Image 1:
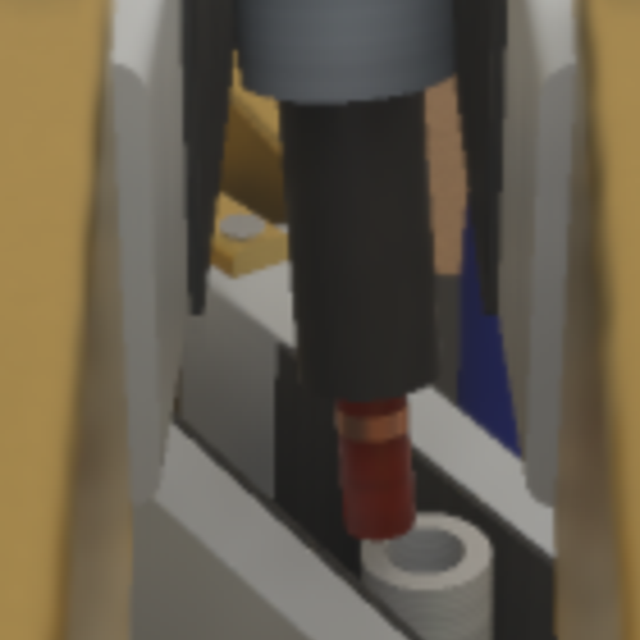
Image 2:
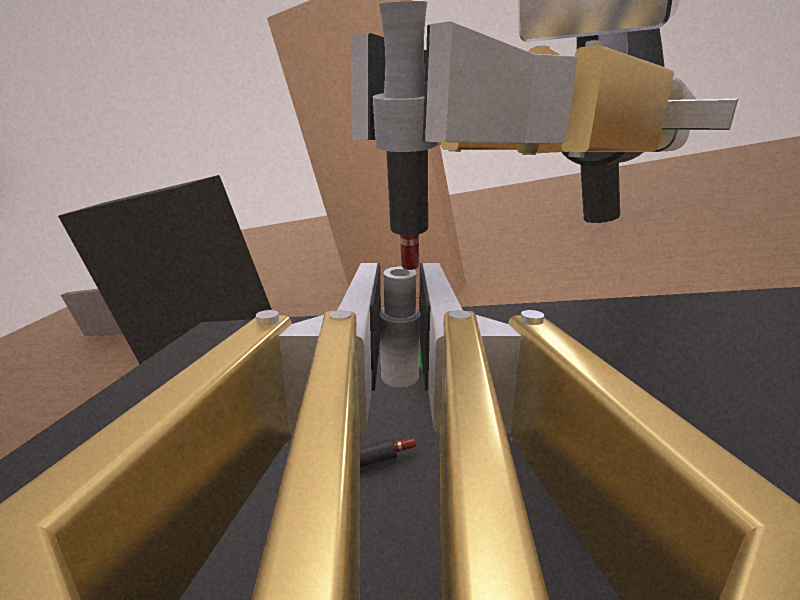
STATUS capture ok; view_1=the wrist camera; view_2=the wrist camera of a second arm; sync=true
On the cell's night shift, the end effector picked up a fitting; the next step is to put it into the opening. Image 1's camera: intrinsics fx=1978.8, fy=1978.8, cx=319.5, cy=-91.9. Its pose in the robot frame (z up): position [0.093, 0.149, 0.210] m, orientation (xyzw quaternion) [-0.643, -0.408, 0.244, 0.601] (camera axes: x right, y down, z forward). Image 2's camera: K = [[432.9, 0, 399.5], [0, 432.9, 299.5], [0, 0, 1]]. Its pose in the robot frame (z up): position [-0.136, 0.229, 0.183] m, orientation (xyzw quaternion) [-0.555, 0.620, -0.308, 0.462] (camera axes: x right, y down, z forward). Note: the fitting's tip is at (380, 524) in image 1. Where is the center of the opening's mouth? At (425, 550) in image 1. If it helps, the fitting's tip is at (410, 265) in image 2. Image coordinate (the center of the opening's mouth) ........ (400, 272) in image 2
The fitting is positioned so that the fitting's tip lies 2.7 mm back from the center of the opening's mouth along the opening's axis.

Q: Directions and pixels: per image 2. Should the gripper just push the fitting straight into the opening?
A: Not yet. Tilt the fitting's rear end 2.1° right and 7.0° away from the camera, pivoting on its tip. Move the fitting 3.1 mm left and 1.5 mm away from the camera. Then push it straight in.
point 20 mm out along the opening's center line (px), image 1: (421, 311)
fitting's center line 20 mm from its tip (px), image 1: (362, 270)
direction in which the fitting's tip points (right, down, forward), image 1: [0.07, 0.99, 0.15]
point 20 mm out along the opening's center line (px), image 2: (400, 206)
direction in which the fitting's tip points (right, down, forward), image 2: [0.04, 0.85, 0.53]
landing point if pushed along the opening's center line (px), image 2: (410, 274)
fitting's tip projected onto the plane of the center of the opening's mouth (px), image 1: (381, 555)
